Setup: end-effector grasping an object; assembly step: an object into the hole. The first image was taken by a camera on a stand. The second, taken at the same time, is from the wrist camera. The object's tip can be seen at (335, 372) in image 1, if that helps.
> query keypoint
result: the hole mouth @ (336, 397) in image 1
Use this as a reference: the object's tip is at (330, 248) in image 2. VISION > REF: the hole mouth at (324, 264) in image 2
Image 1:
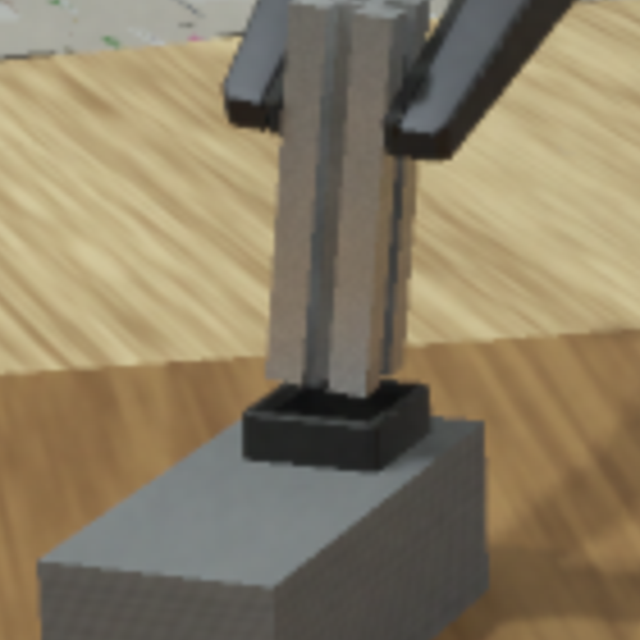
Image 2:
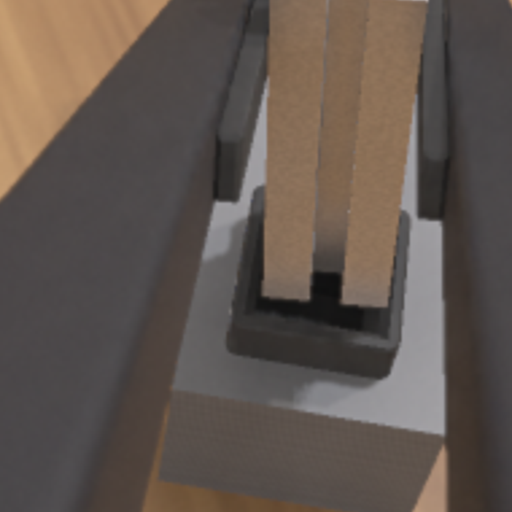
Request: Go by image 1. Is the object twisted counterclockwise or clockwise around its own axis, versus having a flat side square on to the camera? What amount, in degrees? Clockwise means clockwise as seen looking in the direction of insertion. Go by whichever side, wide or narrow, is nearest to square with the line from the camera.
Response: clockwise, 21 degrees
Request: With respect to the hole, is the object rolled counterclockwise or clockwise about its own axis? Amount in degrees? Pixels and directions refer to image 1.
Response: counterclockwise, 2 degrees
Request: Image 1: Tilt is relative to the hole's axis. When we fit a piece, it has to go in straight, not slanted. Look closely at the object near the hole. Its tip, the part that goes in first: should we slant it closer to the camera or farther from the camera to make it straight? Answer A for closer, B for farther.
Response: A
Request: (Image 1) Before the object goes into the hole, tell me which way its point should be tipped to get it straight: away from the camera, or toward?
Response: Toward
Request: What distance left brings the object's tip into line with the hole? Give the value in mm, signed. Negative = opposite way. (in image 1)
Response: -0.1
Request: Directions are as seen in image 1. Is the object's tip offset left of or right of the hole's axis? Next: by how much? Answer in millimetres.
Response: left, 0.1 mm
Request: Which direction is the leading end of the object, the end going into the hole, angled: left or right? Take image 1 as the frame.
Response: left
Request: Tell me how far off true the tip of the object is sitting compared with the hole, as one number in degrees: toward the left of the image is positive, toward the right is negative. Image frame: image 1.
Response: 5°
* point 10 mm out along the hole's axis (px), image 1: (334, 329)
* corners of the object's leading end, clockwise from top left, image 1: (265, 378), (305, 347), (403, 366), (364, 397)
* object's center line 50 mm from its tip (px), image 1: (358, 30)
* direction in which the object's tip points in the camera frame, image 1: [-0.09, 0.94, 0.33]
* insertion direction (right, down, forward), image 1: [0.01, 0.96, 0.29]
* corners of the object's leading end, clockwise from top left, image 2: (276, 193), (393, 204), (387, 307), (263, 296)
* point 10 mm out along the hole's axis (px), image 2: (336, 220)
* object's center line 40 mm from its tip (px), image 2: (346, 36)
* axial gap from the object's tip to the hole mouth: 3.7 mm
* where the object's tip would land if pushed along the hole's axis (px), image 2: (325, 264)
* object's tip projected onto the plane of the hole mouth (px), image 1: (335, 397)
